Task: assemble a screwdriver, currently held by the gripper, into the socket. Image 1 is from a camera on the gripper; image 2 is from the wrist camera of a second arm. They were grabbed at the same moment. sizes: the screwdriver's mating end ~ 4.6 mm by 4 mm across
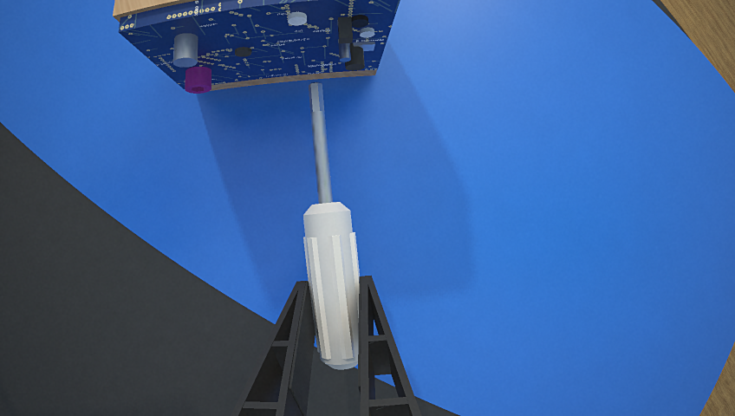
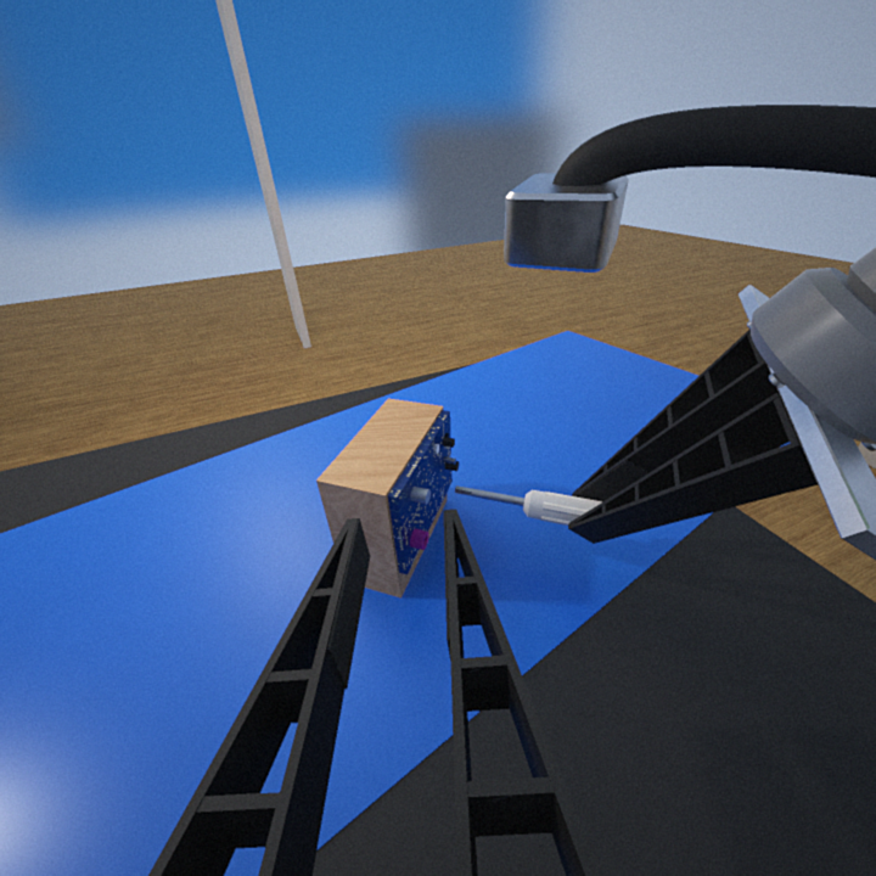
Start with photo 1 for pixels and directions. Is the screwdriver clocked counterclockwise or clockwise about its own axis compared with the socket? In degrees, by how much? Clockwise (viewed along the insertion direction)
Unclear from this view: probably between 12 degrees clockwise and 22 degrees counterclockwise. I'd look again from closer, or from another side.

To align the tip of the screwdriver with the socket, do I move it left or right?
Left

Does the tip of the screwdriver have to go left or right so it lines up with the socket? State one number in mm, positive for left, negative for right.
39.6

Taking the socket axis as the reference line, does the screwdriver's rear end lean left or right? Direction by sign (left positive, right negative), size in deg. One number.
-1
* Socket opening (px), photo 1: (198, 89)
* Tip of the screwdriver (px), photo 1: (315, 84)
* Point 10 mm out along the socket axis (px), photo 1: (198, 117)
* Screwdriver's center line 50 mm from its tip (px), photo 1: (329, 236)
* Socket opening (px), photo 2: (425, 540)
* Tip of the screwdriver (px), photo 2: (455, 489)
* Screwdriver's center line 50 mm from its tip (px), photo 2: (544, 506)
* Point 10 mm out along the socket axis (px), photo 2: (444, 545)
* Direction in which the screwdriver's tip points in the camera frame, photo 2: [-0.95, -0.15, 0.28]
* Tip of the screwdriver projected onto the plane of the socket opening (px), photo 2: (450, 488)
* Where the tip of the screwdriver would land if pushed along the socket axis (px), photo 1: (314, 75)
